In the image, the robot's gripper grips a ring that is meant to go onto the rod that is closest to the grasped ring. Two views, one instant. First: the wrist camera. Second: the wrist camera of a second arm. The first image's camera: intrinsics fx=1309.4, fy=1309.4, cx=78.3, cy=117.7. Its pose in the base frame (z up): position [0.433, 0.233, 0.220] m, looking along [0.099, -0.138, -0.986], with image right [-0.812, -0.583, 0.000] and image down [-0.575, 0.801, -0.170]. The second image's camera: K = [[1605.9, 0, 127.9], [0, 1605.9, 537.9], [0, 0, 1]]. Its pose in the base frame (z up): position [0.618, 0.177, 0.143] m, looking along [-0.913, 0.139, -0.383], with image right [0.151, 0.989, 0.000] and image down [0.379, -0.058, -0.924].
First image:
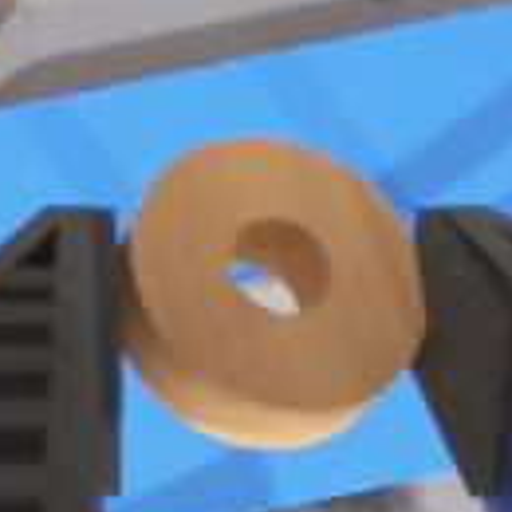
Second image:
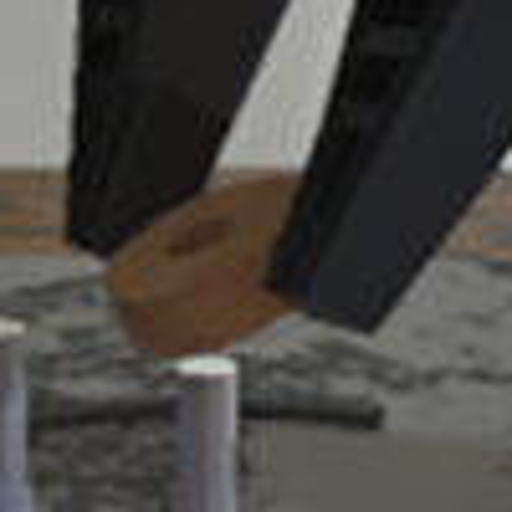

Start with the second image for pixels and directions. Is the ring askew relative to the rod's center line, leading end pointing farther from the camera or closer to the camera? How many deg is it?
Farther, 11°

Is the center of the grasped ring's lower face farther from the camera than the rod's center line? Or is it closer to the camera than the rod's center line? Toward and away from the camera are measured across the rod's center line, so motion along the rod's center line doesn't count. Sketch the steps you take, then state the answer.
Leading end at (230, 297), rod at (207, 366)
Gap along the axis ≈ 9.9 mm
Pushed straight on, it lands at (228, 372)
Its miss has a component of 5.5 px closer to the camera
Scale that way ≈ 2.19 px/mm
Offset = 5.5 / 2.19 = 2.5 mm
Answer: Closer

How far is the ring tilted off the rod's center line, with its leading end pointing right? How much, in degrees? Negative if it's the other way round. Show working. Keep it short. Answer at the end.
Leading end at (230, 297)
10 mm back along its center line: (198, 230)
If it were straight, that would be at (232, 219)
The difference has a component of 34.3 px left
At about 8.04 px/mm, that's 34.3 / 8.04 = 4.3 mm
Its rear end leans asin(4.3 / 10) = 25° that way, so its leading end points right
Answer: 25

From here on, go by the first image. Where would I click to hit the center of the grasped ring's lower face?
(250, 308)

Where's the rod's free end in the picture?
(274, 310)

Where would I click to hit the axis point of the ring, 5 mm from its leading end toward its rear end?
(266, 285)

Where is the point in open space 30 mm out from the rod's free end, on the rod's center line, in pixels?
(329, 301)

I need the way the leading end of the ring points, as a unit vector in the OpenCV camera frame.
[-0.20, 0.56, 0.81]

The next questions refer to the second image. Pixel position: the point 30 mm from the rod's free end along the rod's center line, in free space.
(211, 132)

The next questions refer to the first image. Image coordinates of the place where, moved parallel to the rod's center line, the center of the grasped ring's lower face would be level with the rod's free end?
(237, 311)

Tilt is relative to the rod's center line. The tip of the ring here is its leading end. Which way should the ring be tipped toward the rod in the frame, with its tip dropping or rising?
rising

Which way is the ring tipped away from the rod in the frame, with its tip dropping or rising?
dropping
